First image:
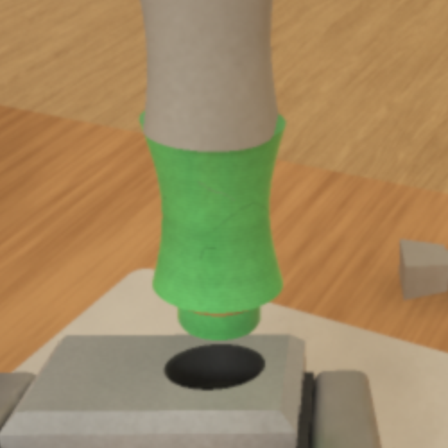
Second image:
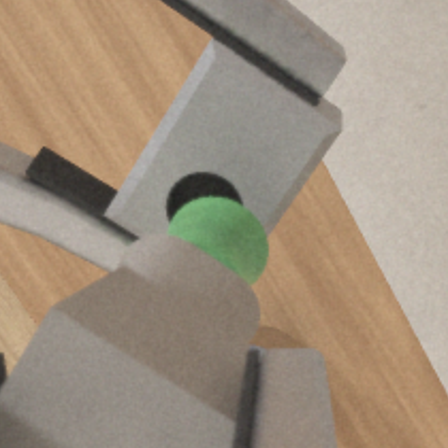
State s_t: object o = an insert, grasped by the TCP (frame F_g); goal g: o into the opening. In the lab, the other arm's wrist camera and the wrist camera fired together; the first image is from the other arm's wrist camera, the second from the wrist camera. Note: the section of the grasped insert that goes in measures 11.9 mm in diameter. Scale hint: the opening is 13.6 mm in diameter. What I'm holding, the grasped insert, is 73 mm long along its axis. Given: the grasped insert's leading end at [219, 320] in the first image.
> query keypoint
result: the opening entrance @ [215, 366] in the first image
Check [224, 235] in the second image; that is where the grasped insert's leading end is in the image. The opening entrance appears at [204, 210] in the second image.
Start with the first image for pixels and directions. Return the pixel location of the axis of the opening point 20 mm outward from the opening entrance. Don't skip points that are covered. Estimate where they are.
[201, 232]
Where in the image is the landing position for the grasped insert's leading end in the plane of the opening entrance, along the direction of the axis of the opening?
[222, 350]
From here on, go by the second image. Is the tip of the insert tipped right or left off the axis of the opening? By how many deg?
right, 6°
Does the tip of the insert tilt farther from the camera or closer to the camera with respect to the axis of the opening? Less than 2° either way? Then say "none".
closer
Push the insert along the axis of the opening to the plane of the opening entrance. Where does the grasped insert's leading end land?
[226, 226]
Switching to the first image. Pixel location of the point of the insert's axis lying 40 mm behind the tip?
[210, 28]
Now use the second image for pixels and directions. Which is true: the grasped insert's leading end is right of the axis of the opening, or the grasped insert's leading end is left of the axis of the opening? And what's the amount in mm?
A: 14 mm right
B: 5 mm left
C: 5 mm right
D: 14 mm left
C
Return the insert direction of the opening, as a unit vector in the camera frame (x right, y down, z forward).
[-0.02, -0.48, 0.88]
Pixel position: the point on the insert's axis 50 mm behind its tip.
[156, 353]
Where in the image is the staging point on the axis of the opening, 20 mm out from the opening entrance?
[192, 246]
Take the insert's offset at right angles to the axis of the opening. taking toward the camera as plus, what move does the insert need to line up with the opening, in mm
+2 mm
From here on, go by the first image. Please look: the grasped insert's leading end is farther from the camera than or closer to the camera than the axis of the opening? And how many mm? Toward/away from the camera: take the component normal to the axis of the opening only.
farther, 5 mm
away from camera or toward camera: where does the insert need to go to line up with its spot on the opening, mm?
toward camera, 5 mm
